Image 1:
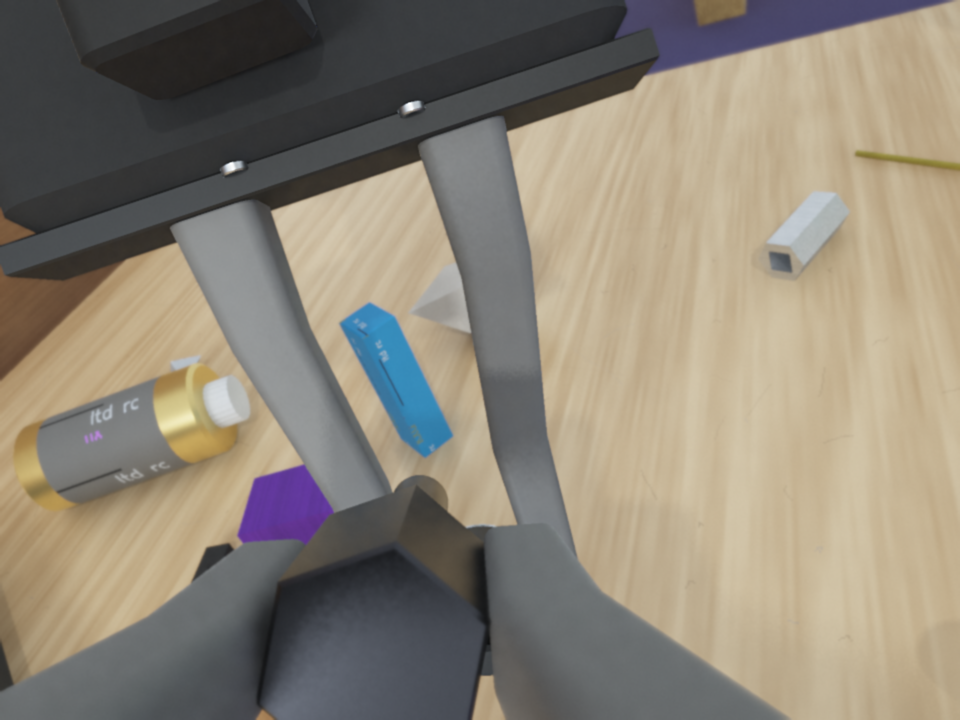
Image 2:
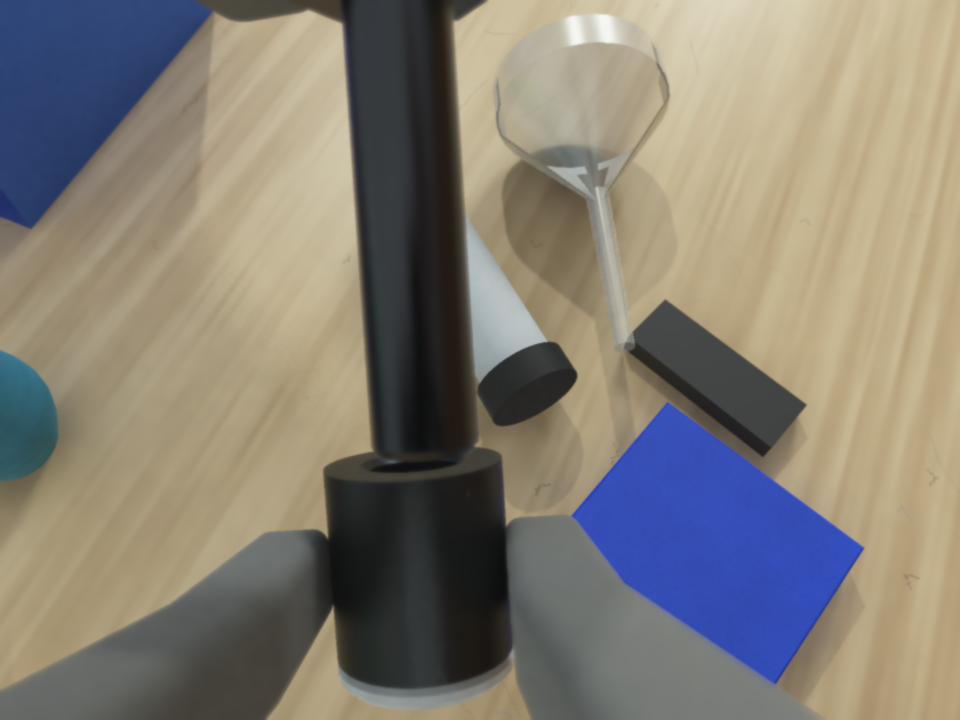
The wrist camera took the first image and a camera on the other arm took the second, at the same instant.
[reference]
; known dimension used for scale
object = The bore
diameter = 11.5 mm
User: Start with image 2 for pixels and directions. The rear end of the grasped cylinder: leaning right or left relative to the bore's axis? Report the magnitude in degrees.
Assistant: 0°
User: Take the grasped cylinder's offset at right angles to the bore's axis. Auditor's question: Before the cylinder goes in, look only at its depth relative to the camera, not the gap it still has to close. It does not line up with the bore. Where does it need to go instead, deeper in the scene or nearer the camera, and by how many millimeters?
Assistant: Deeper in the scene, 25 mm
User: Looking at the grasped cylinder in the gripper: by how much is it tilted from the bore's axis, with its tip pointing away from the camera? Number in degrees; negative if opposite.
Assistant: 0
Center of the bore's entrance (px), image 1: (484, 616)
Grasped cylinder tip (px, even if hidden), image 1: (420, 502)
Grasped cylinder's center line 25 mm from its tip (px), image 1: (409, 537)
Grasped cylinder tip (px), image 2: (425, 452)
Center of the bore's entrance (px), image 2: (413, 461)
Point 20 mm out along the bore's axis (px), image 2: (402, 302)
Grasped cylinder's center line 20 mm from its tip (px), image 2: (412, 240)
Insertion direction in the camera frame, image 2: [0.06, 1.00, 0.07]
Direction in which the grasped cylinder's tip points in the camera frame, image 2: [0.06, 1.00, 0.07]
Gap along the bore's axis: 6 mm
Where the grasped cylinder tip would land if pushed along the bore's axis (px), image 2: (429, 510)
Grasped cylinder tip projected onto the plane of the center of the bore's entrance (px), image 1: (421, 496)
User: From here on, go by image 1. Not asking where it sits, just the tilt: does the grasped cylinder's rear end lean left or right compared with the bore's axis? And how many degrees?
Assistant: 0°
